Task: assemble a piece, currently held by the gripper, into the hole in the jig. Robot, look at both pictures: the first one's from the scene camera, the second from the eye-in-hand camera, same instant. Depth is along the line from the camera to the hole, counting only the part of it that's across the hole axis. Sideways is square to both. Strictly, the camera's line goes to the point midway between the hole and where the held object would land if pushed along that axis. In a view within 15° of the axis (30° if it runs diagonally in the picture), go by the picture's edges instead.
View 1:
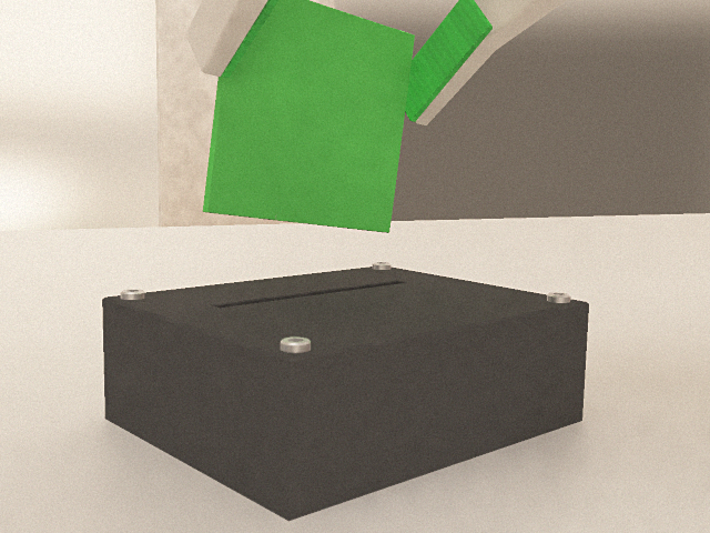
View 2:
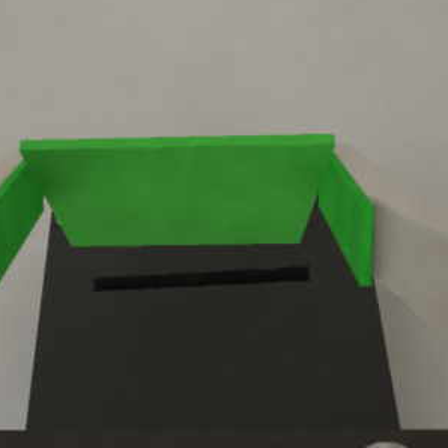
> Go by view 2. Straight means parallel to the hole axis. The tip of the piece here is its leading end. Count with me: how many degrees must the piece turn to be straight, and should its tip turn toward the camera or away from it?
4 degrees, toward the camera.

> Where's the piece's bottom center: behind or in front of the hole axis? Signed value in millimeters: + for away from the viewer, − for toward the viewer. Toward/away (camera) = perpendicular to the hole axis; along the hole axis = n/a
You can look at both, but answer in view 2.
4.9

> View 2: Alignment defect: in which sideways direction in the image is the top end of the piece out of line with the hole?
Right

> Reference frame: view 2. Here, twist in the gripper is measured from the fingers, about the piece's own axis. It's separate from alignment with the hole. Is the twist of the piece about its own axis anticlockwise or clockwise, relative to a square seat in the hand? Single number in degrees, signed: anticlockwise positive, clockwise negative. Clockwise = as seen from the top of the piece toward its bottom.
0

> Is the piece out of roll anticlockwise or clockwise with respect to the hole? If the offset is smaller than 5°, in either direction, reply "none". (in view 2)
none
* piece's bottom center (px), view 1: (303, 223)
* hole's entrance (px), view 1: (317, 292)
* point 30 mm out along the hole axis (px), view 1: (318, 177)
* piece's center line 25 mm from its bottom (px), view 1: (315, 127)
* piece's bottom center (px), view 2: (184, 240)
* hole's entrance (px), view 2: (198, 278)
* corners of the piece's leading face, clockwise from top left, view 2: (73, 238), (297, 235), (298, 243), (73, 246)
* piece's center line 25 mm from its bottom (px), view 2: (181, 204)
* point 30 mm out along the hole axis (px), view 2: (179, 243)
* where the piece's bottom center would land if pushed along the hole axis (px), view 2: (195, 261)
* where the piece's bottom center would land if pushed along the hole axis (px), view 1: (303, 290)

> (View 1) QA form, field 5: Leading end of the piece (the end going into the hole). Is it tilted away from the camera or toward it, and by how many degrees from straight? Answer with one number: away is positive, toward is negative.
-5°

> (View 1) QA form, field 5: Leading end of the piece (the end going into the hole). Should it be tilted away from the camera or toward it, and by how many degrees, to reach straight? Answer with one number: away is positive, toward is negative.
5°
